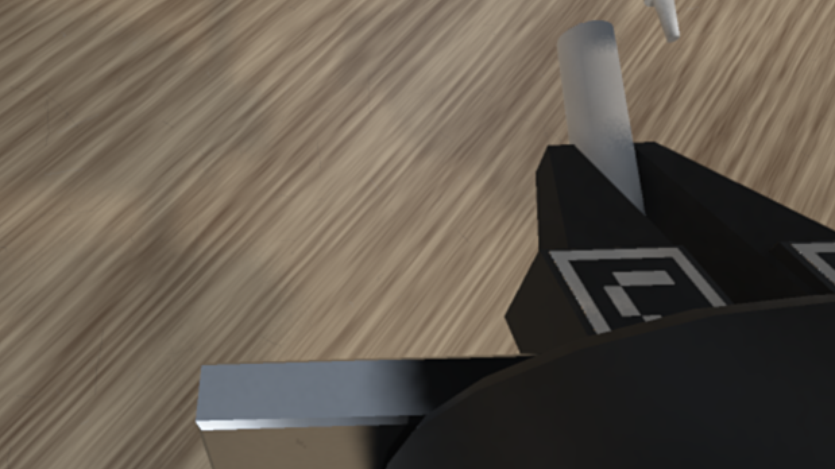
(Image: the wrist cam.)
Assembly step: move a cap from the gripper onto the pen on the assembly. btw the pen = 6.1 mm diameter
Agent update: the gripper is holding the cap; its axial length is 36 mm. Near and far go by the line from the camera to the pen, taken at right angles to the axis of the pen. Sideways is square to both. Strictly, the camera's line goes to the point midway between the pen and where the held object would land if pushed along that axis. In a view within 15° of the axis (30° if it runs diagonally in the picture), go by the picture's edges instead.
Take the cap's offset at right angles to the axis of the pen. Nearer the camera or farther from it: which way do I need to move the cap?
Farther from it.
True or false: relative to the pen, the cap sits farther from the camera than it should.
False
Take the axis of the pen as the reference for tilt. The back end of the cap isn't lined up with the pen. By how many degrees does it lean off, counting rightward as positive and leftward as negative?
-2°
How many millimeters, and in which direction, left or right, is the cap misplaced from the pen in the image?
12 mm, left
